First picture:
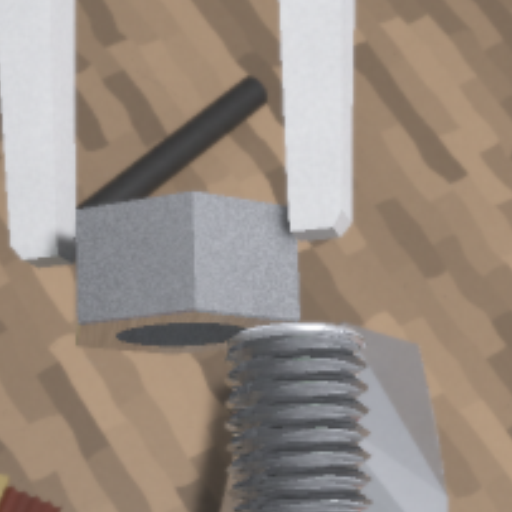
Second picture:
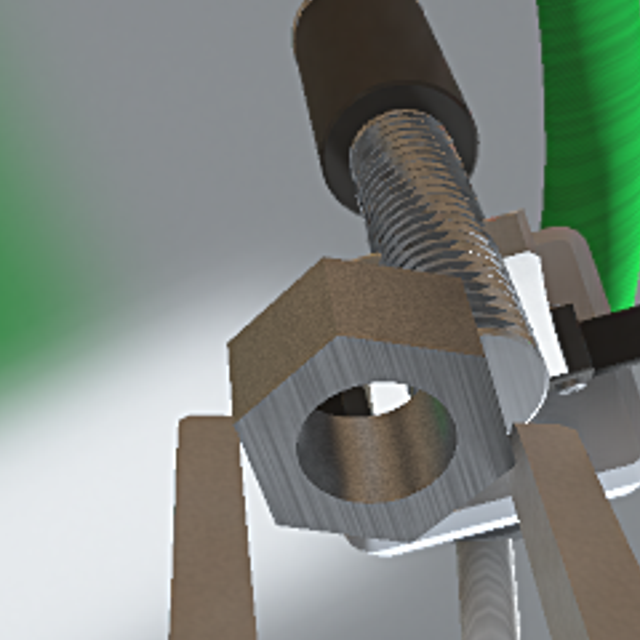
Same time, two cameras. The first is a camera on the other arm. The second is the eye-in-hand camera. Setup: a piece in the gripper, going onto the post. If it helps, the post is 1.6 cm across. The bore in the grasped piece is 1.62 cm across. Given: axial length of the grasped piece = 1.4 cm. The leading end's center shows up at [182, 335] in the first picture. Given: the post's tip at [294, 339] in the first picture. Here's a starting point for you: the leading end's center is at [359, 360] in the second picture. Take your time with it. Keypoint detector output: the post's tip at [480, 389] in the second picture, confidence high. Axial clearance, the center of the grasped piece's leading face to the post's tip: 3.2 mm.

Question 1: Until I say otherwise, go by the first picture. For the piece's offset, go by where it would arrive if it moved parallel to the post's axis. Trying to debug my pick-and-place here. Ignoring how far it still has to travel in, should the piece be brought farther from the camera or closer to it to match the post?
Closer

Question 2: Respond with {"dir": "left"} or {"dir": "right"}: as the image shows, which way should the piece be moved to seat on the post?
{"dir": "right"}

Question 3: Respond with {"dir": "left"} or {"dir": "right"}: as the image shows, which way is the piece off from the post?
{"dir": "left"}

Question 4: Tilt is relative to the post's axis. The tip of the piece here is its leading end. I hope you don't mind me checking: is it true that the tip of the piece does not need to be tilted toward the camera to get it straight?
No

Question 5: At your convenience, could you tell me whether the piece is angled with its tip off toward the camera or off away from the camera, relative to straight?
Away

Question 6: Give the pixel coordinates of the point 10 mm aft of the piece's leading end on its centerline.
[180, 253]

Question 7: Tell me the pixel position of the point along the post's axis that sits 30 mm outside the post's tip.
[286, 92]

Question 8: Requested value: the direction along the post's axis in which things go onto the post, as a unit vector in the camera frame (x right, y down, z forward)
[-0.01, 0.98, -0.22]

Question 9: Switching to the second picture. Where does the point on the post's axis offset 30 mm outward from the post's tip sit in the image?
[542, 570]

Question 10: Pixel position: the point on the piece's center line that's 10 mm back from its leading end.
[371, 421]

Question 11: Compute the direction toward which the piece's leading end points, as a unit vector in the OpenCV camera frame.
[0.00, -0.56, 0.83]

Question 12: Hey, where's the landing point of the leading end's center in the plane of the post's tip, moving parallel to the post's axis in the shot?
[356, 344]

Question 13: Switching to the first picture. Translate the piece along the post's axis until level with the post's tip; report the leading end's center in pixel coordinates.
[183, 361]
